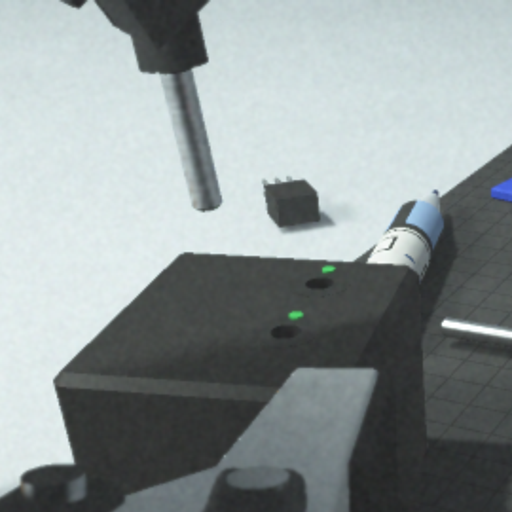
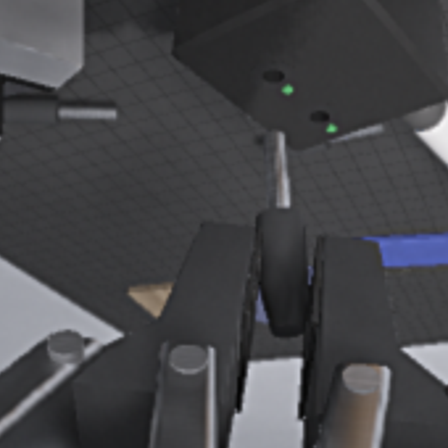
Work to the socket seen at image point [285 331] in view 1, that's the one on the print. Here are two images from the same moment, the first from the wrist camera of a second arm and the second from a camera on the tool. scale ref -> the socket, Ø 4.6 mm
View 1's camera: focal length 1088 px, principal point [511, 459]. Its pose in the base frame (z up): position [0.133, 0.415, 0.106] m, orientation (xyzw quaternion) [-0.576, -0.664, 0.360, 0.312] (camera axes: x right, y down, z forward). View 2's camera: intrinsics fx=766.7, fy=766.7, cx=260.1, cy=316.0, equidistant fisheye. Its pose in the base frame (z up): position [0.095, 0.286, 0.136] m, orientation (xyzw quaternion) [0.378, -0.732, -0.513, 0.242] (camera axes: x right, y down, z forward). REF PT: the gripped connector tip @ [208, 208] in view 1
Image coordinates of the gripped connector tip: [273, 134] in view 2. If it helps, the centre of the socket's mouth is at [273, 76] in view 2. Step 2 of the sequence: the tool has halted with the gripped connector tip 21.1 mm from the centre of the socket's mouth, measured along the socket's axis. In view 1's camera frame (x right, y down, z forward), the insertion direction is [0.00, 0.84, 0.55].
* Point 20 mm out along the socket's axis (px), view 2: [271, 156]
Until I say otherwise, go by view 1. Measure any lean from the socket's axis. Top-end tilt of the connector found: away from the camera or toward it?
The top end is tilted 3° away from the camera.
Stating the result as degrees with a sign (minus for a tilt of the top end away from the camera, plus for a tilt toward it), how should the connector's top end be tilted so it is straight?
+3°
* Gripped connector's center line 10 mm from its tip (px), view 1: [190, 131]
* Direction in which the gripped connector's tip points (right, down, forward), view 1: [0.09, 0.85, 0.52]
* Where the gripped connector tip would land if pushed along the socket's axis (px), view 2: [275, 47]
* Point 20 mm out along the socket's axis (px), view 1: [268, 199]
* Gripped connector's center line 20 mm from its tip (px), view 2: [280, 229]
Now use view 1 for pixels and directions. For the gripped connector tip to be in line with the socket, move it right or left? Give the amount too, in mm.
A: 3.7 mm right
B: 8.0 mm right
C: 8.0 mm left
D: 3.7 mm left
B
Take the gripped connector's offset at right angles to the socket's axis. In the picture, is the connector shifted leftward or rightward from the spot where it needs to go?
It's shifted leftward.
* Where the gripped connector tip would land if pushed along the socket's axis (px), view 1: [231, 351]
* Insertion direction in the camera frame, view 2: [0.03, -0.93, 0.36]
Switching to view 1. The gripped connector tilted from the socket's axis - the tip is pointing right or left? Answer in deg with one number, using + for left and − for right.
-4
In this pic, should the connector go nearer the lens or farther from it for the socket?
Farther
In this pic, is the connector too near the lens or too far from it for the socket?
Too near
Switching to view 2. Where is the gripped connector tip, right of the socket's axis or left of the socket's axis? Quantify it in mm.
0.2 mm right
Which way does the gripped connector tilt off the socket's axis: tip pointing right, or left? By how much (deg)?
5° left
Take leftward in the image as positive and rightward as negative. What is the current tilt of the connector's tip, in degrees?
5°
